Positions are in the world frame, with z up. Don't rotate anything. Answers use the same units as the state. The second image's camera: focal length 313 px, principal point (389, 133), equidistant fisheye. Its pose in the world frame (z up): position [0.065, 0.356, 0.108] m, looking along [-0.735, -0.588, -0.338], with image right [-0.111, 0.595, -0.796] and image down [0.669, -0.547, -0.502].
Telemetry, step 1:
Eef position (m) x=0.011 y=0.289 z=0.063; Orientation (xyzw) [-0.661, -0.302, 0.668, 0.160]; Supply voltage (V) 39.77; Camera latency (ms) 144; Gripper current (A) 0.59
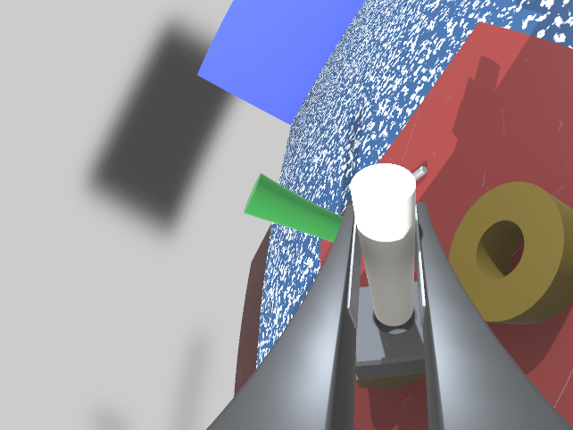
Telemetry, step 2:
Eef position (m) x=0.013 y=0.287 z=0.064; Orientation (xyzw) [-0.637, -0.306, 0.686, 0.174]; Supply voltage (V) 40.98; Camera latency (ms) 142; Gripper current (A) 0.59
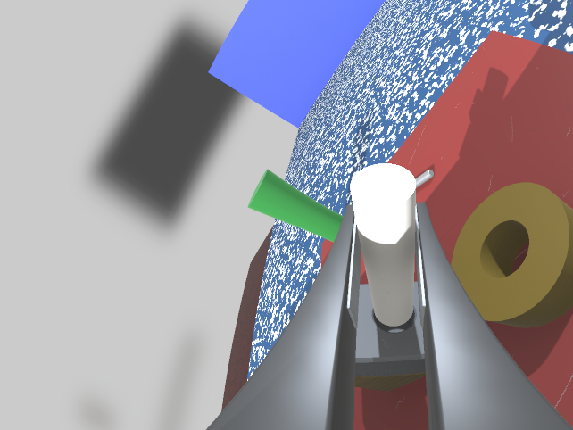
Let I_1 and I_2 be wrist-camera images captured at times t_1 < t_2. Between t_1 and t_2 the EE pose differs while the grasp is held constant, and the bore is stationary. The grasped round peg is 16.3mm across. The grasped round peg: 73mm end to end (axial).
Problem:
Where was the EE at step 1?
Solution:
x=0.011 y=0.289 z=0.063
